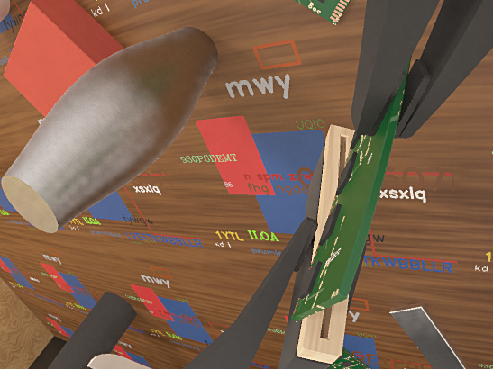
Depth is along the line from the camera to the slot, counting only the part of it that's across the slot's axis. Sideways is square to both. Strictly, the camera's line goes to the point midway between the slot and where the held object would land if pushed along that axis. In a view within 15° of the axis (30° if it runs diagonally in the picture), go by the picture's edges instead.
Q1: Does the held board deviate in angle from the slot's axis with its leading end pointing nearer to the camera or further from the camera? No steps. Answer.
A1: further

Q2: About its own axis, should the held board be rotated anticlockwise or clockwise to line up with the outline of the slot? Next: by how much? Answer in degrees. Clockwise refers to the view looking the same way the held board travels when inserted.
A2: anticlockwise, 9 degrees

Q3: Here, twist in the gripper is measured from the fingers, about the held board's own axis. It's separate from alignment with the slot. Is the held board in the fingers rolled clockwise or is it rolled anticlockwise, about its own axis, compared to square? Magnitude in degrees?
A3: clockwise, 23 degrees

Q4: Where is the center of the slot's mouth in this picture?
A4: (338,220)

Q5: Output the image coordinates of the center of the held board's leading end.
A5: (338,194)

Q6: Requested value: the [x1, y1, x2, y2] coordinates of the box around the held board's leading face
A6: [292, 93, 370, 316]

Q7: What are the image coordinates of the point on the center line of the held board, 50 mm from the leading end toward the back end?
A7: (396,99)

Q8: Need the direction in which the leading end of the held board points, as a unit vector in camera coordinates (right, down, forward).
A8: [0.10, 0.30, 0.95]

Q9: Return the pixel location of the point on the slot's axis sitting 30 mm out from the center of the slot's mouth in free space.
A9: (370,153)

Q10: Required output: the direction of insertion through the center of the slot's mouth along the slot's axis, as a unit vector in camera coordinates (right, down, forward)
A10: [0.00, 0.57, 0.82]

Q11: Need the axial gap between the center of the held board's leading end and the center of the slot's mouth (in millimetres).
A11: 12.0 mm

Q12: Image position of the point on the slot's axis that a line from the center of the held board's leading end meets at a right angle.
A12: (350,196)

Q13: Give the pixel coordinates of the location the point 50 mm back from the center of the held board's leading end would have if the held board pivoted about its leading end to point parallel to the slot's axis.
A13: (398,44)

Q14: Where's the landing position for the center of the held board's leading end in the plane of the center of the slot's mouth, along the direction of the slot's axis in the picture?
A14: (327,218)
